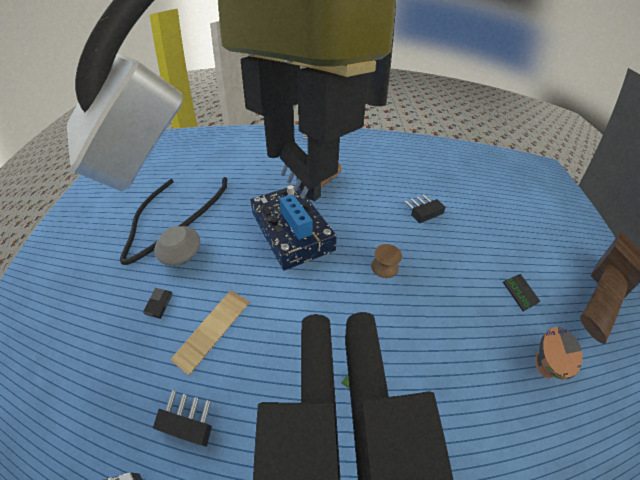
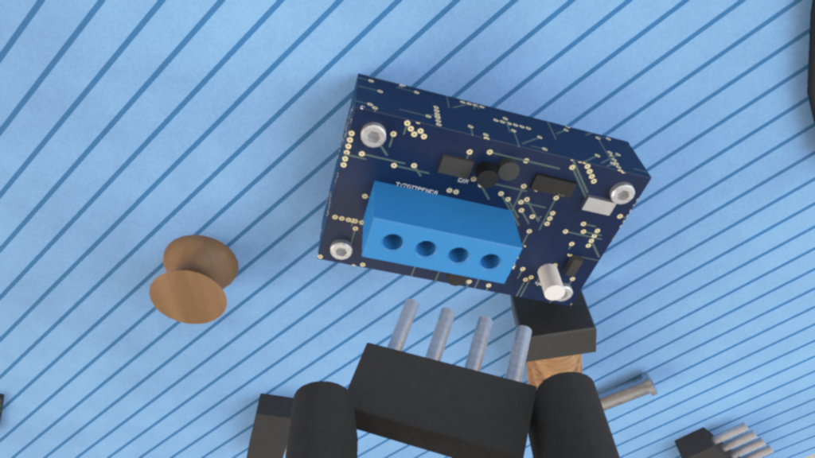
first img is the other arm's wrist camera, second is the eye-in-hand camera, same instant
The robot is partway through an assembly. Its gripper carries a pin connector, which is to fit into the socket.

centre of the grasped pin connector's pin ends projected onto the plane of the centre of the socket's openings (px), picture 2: (457, 257)
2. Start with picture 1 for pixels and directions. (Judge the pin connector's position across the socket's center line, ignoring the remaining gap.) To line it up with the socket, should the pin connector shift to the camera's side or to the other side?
the camera's side
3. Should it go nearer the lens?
Yes
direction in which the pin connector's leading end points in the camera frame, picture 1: [-0.36, 0.54, 0.76]
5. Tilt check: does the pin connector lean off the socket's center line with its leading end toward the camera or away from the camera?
away
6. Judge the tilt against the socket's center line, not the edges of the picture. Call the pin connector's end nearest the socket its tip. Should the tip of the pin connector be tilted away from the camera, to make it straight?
No
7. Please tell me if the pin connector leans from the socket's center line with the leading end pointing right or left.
left
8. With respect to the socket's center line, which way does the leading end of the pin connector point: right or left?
left
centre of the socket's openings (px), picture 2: (442, 253)
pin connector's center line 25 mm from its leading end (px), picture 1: (303, 160)
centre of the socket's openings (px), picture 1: (295, 208)
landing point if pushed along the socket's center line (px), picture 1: (293, 205)
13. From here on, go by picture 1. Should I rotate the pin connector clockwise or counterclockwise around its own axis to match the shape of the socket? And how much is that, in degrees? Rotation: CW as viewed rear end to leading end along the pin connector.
clockwise, 17°
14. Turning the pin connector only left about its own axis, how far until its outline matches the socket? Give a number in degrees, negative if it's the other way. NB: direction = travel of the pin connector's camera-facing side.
17
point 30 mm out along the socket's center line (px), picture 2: (454, 353)
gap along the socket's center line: 19.1 mm
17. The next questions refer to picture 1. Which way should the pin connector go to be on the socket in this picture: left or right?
right
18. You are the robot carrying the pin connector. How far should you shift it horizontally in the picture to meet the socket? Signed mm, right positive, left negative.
+1.2 mm
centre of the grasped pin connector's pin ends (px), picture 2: (466, 316)
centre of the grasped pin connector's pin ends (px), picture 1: (292, 185)
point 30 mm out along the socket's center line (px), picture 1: (293, 175)
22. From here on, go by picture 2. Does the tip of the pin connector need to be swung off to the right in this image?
No.
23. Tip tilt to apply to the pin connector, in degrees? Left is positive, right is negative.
+21°
